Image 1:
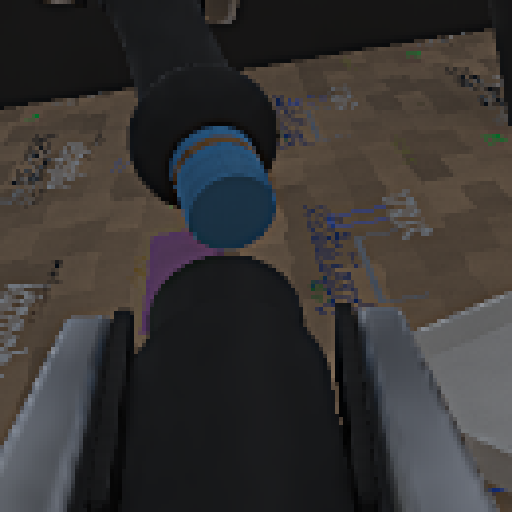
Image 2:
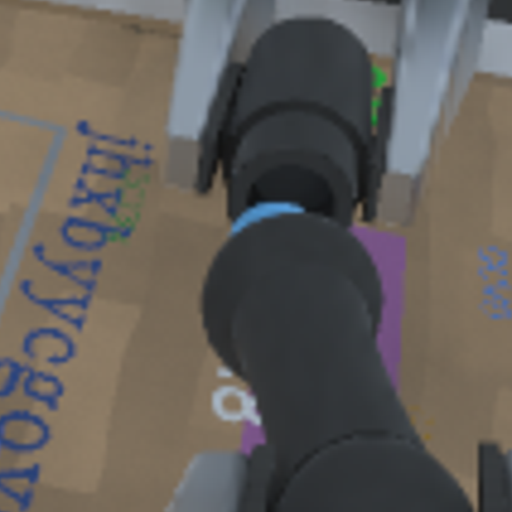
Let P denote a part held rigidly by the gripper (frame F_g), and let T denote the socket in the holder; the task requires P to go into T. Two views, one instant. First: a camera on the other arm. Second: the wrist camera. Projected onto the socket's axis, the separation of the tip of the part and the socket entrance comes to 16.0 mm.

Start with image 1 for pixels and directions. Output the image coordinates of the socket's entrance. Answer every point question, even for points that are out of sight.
[225, 321]
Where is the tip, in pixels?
[232, 213]
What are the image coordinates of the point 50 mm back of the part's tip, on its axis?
[154, 7]
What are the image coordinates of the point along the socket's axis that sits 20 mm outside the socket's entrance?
[219, 218]
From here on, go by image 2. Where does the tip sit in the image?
[273, 245]
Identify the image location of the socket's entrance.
[290, 206]
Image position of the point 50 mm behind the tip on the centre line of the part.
[351, 476]
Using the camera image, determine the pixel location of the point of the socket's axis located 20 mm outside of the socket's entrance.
[279, 287]
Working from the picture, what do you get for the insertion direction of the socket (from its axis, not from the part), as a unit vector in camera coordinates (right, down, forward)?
[0.01, -0.29, 0.96]
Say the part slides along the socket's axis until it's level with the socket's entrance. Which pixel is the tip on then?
[282, 183]
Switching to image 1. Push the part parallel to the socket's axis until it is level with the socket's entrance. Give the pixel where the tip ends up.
[238, 296]
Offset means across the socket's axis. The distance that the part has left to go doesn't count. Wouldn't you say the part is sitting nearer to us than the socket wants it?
Yes
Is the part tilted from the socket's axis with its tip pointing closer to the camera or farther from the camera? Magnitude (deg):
farther, 7 degrees
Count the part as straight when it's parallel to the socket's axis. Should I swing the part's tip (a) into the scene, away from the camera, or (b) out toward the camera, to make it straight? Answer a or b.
b
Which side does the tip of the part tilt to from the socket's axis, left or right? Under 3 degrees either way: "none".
right
